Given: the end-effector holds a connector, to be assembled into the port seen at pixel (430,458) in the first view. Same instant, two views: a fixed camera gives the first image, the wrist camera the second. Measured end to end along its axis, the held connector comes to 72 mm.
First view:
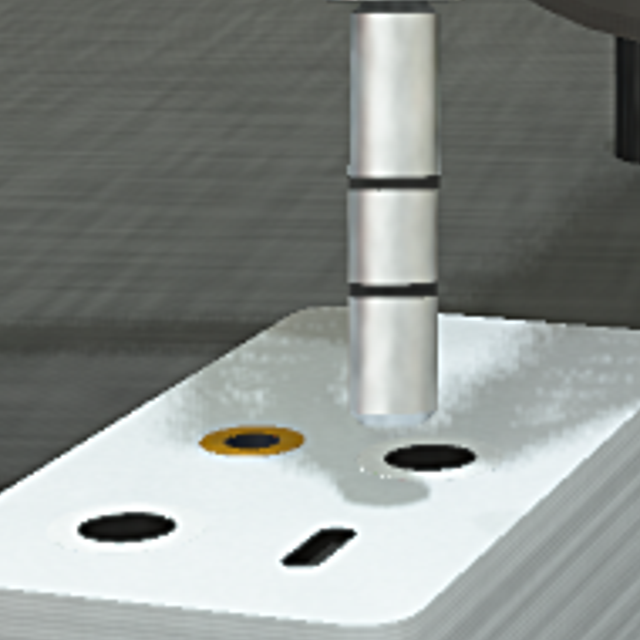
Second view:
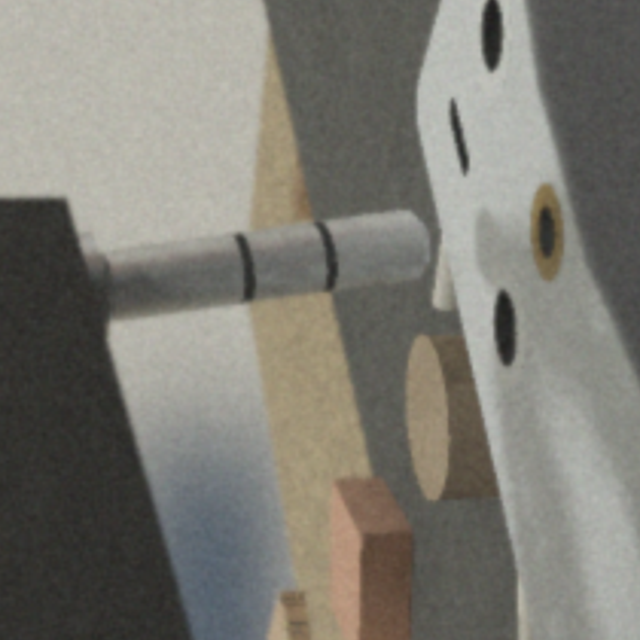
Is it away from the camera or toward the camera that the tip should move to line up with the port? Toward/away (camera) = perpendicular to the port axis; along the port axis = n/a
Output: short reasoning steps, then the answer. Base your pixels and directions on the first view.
The first view: tip at [393, 423], port at [430, 458]
The second view: tip at [419, 243], port at [505, 328]
Let g be the gap along the axis, d the offset away from the first view's camera, and s the offset to the right in the first view
s ≈ -2.7 mm
In the first view it looks 2.5 mm out along the axis: 0.96 g + 0.29 d = 2.5
In the second view it looks -7.9 mm across the axis (down is positive): 0.61 d + 0.79 s = -7.9
Solving: g = 5.5 mm, d = -9.5 mm
Answer: away
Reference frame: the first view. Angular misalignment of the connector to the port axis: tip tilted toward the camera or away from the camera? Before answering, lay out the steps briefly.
If it were straight, the connector would be seen about 74° from end-on
It's seen about 84° from end-on
Its back end leans 84 - 74 = 10° away from the camera, so its tip points toward the camera
Answer: toward
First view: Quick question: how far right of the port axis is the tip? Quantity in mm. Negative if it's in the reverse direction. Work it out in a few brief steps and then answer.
Tip at [393, 423], port at [430, 458]
Gap along the axis ≈ 5.4 mm
Pushed straight in, it lands at [392, 498]
Its miss has a component of 37.2 px left
Scale that way ≈ 13.86 px/mm
Offset = 37.2 / 13.86 = 2.7 mm
Answer: -2.7
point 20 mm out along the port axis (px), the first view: [431, 192]
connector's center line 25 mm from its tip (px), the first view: [394, 70]
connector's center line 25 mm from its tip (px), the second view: [151, 280]
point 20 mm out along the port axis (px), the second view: [271, 334]
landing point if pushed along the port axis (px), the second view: [480, 241]
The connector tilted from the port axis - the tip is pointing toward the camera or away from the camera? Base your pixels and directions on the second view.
away
